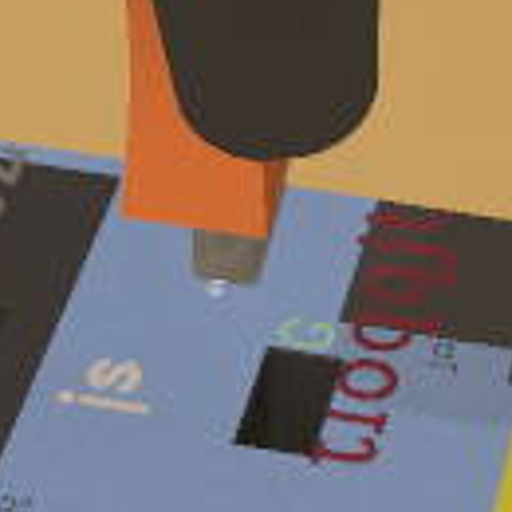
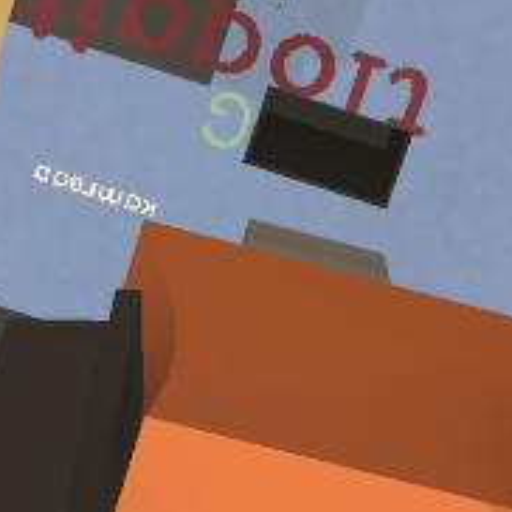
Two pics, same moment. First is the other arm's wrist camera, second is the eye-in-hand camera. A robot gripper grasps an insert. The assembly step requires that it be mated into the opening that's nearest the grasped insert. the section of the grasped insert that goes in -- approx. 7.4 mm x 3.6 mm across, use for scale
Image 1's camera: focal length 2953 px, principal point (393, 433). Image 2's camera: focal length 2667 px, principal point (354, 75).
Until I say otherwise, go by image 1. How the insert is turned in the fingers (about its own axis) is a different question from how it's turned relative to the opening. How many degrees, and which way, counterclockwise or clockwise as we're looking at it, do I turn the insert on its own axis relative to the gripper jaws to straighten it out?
16 degrees counterclockwise
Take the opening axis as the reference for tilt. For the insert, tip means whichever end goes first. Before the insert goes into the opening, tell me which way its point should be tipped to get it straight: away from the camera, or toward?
Toward
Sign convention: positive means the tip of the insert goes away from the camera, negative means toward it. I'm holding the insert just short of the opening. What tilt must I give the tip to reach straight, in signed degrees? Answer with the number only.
-5
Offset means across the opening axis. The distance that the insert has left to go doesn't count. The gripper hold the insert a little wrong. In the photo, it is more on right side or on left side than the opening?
Left side
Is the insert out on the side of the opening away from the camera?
Yes
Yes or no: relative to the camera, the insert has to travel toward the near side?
Yes
